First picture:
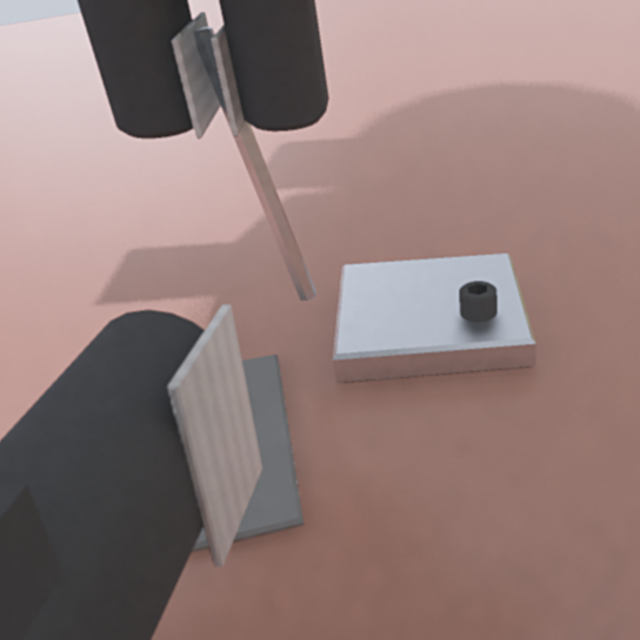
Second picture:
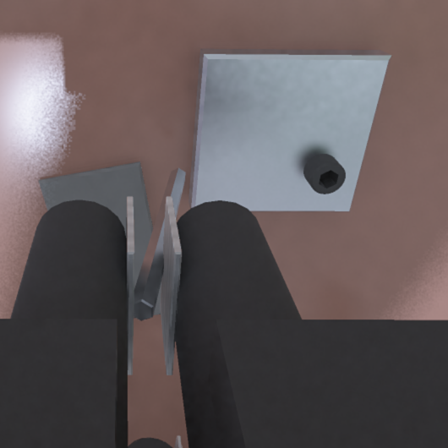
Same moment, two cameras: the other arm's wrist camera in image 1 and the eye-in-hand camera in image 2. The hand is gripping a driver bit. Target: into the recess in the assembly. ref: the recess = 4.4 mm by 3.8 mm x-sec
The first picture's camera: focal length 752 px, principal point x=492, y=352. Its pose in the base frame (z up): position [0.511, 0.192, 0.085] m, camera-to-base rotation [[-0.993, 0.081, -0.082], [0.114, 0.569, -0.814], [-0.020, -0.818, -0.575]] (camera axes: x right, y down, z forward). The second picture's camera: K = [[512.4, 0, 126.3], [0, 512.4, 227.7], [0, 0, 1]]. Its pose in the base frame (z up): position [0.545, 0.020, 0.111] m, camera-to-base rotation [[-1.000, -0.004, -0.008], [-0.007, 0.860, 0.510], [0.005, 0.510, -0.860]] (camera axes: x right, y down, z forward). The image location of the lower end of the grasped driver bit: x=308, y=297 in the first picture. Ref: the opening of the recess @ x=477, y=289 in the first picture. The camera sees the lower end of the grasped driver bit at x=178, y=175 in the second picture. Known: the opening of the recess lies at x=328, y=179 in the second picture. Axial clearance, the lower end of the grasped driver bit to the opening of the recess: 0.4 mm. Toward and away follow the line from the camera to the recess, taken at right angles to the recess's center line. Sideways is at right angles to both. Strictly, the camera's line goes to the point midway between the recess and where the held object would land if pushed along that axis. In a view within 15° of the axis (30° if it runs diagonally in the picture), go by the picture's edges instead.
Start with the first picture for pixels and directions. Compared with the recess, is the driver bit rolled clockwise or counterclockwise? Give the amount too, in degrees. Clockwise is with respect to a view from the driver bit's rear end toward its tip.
0°

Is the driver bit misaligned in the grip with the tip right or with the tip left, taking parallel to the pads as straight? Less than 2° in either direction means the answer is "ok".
Right

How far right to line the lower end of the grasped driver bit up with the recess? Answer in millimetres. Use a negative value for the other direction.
32

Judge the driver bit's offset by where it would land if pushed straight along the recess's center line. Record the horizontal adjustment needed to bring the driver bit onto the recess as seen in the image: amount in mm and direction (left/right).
32 mm right

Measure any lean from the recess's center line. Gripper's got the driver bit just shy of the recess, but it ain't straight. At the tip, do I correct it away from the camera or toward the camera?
Away

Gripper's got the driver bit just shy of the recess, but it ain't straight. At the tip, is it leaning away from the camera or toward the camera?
Toward

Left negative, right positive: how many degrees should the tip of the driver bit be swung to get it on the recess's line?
-11°
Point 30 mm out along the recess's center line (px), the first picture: x=472, y=136
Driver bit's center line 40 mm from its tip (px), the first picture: x=223, y=85
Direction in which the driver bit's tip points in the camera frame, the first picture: [0.21, 0.82, 0.53]
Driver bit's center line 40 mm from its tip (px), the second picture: x=150, y=275
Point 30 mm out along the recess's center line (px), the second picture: x=391, y=258
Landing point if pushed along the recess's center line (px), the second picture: x=177, y=174
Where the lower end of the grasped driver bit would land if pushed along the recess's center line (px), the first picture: x=309, y=299

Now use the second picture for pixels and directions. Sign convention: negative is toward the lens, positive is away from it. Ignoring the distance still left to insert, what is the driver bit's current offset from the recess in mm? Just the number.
-18
